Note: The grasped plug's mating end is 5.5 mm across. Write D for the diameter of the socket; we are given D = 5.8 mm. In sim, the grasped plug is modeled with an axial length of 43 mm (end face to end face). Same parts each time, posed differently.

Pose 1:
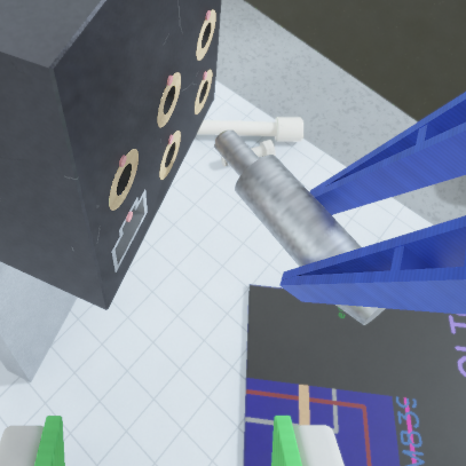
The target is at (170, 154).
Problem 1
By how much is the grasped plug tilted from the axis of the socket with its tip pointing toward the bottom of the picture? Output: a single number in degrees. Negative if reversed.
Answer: -27
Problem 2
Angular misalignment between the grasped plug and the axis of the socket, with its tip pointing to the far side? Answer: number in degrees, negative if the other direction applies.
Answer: 19
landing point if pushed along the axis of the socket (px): (180, 122)

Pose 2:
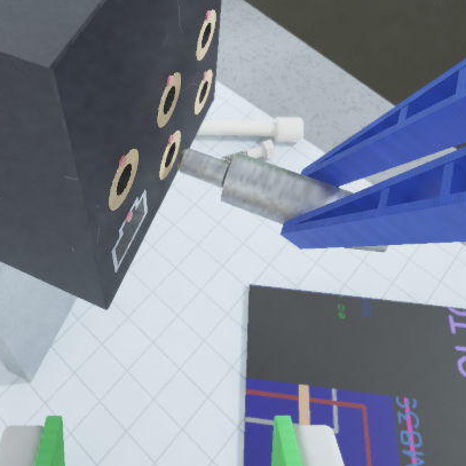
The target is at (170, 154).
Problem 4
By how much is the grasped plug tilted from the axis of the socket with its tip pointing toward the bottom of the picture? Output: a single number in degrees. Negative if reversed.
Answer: 0
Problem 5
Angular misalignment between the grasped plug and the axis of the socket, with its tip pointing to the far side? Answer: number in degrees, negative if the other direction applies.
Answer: 0
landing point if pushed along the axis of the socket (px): (170, 154)
